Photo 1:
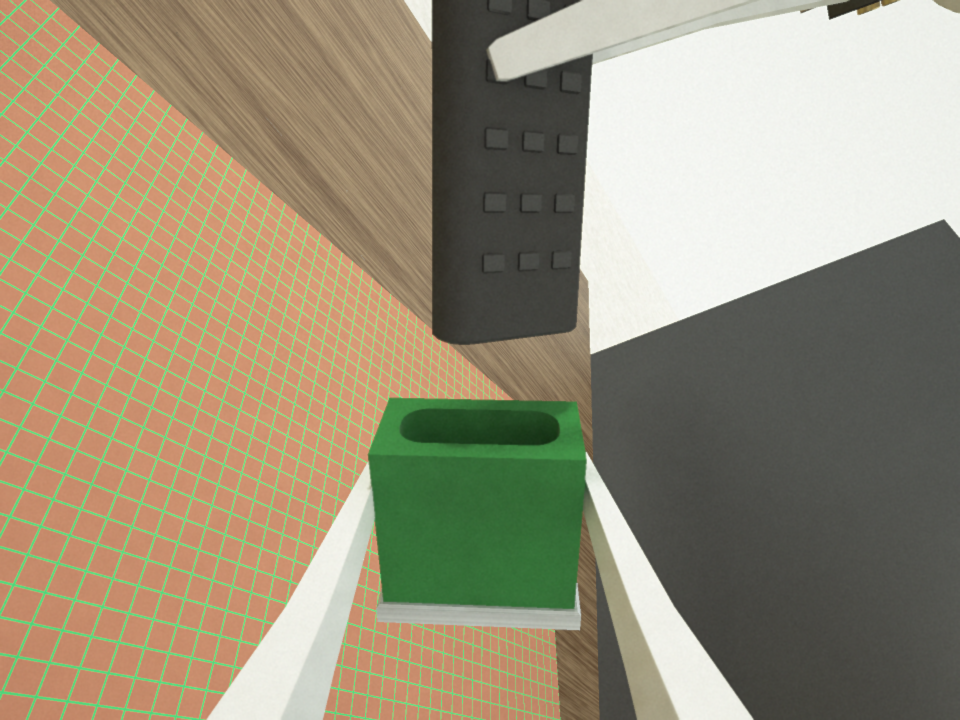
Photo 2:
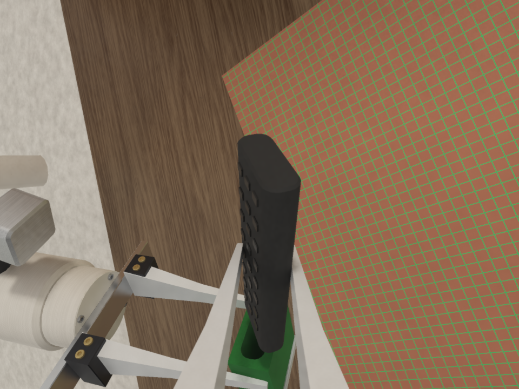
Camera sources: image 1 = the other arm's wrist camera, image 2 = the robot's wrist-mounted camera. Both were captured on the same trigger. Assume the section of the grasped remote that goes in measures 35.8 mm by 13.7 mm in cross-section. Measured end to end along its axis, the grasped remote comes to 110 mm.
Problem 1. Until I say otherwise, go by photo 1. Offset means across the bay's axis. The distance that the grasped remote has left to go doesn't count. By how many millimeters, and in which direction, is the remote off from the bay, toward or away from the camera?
8 mm away from the camera

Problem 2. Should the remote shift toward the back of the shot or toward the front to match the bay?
Toward the front

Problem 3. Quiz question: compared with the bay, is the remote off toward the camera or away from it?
Away from it

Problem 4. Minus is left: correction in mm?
-6 mm

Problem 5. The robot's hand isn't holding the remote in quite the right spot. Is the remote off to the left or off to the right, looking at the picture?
It's off to the right.

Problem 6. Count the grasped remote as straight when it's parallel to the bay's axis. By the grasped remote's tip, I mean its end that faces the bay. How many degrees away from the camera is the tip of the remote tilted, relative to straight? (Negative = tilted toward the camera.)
-11°

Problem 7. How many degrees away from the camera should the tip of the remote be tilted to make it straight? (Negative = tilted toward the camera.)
11°

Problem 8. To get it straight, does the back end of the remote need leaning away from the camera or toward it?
Toward the camera
